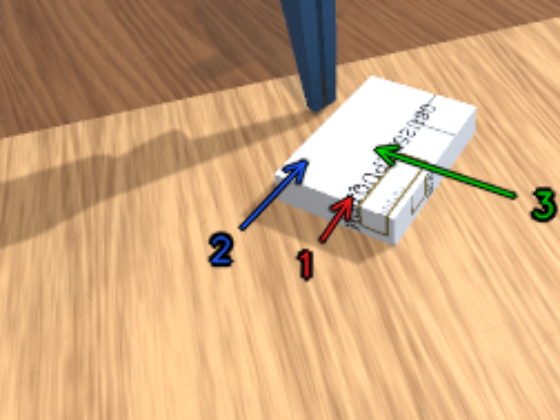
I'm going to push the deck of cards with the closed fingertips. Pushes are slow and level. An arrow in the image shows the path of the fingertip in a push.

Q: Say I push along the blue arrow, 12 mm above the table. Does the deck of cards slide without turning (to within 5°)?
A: No
